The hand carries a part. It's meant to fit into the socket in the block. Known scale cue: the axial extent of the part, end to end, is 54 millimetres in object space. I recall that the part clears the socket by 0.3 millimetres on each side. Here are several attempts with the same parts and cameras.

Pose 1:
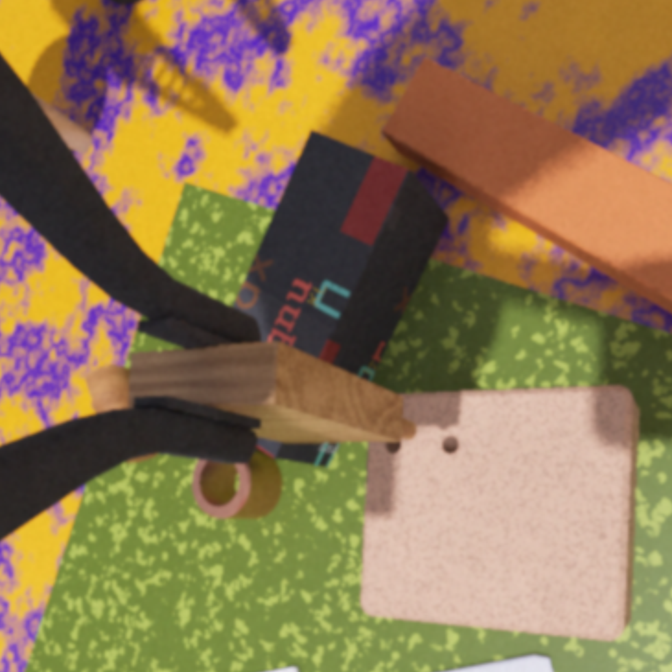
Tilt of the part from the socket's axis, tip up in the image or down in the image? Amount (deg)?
0°
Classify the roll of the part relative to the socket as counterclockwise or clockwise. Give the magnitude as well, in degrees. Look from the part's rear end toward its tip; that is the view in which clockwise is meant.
0°
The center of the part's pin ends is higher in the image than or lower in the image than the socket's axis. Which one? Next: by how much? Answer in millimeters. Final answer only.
0.0 mm
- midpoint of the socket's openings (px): (421,445)
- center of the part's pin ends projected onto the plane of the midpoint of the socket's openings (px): (421,445)

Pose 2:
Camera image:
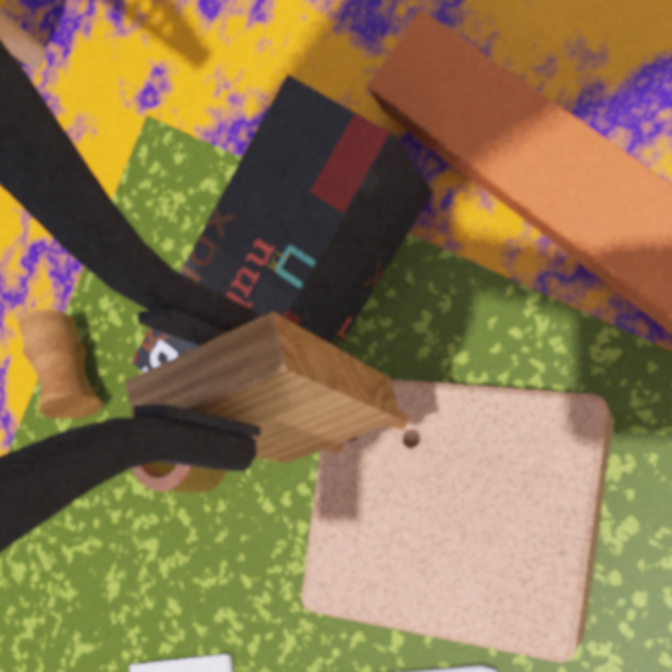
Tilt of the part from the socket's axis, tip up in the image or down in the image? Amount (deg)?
1° down
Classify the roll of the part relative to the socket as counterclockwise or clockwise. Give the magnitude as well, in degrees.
24° counterclockwise
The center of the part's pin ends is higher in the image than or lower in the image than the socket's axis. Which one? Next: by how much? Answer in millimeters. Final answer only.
0.3 mm lower
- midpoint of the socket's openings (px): (380,435)
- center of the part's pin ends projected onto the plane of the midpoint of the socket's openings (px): (388,439)

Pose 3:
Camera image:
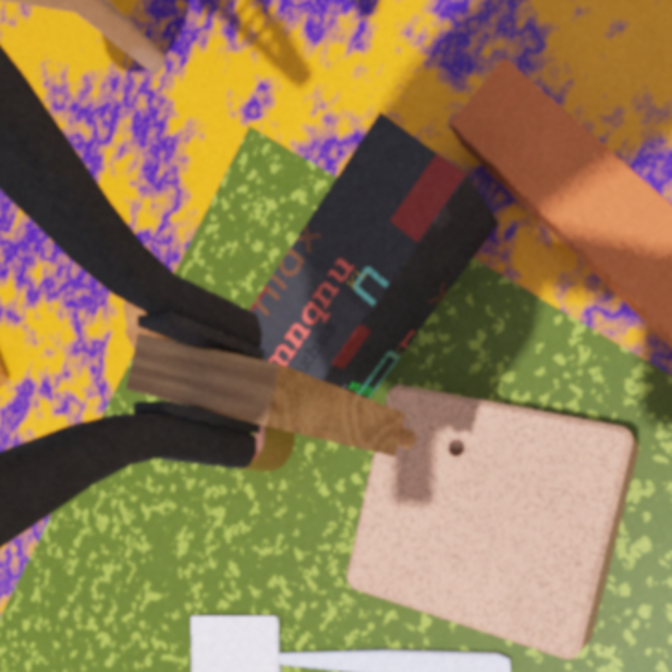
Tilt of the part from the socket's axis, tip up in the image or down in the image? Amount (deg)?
0°
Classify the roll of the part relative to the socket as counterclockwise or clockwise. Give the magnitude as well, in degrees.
1° clockwise
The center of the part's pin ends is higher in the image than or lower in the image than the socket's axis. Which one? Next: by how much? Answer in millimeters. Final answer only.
1.6 mm lower
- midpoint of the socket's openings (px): (429,441)
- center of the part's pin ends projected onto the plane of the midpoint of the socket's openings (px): (434,449)

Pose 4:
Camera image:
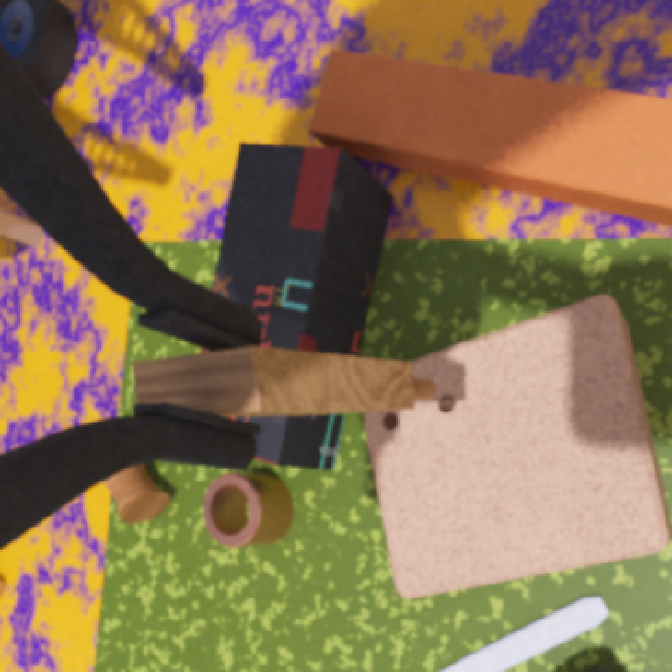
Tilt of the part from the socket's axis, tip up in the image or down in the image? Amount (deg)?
11° up
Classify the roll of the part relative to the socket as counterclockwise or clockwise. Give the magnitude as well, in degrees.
14° clockwise
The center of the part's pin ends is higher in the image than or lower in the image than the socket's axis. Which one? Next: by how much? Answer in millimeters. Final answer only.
3.6 mm higher
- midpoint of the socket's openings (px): (418,412)
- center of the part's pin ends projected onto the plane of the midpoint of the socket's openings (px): (438,405)

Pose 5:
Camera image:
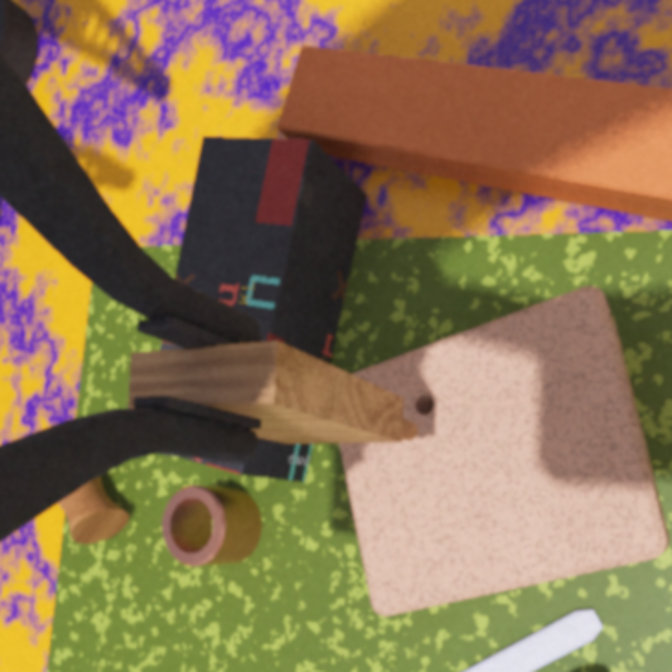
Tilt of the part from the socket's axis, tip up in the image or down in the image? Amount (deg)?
0°
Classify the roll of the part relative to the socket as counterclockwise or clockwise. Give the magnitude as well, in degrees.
16° clockwise
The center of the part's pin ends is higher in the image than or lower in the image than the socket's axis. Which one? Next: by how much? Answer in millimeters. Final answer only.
5.3 mm lower
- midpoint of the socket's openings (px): (394,415)
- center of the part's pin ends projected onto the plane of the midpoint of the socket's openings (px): (394,437)

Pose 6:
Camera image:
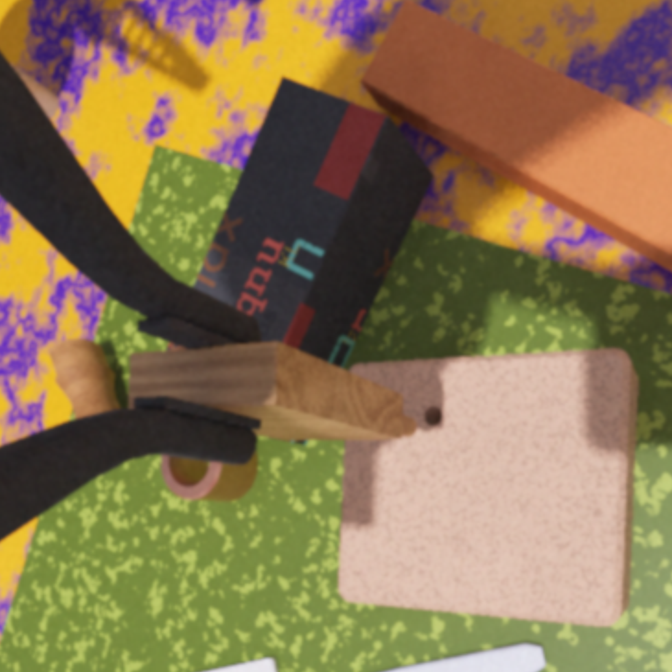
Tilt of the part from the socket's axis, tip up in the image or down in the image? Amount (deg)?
1° up
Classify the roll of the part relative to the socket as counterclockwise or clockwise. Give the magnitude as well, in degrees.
0°
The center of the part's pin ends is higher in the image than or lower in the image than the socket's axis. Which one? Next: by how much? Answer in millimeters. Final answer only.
4.7 mm lower
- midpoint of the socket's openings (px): (402,416)
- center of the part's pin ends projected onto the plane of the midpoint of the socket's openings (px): (399,435)

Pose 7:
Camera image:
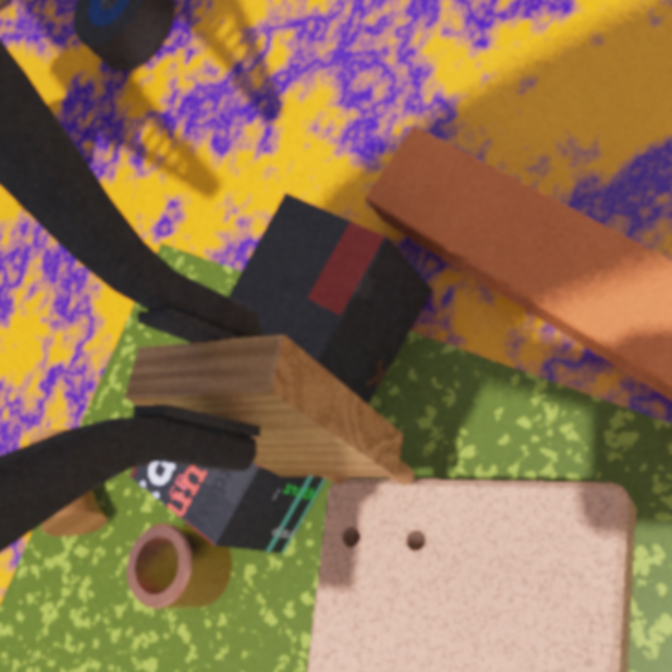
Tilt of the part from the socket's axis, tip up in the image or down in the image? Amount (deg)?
7° down
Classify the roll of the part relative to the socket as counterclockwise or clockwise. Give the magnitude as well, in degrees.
0°
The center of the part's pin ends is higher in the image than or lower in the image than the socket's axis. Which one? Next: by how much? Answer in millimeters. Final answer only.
13.7 mm higher
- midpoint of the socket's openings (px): (383,538)
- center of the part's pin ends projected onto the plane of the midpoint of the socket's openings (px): (381,480)
